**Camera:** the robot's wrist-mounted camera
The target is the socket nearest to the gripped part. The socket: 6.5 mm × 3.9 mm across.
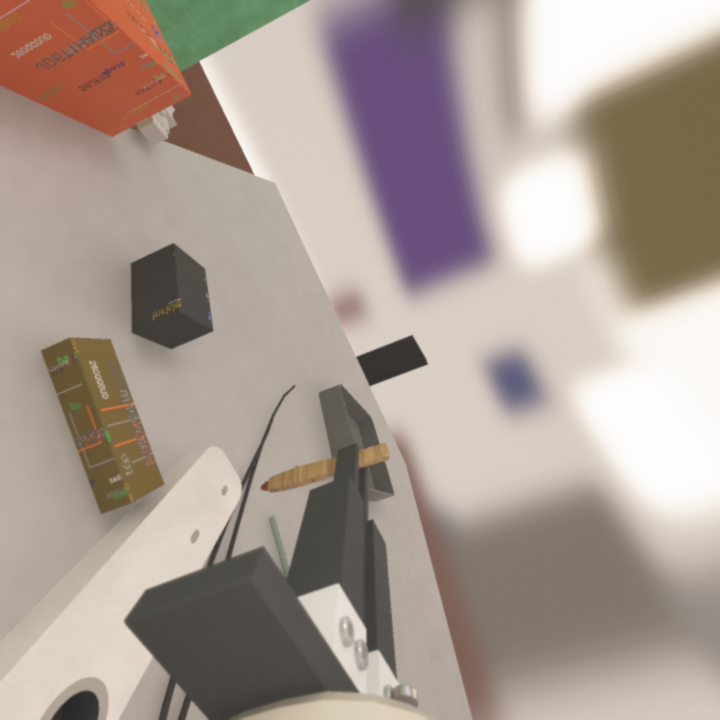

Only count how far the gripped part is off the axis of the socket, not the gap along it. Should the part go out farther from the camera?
No

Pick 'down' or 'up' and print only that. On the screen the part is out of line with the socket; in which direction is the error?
down

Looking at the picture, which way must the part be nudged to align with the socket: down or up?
Up

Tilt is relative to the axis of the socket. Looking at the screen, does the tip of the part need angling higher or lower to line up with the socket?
Lower

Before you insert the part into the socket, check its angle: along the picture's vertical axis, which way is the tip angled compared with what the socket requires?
Up
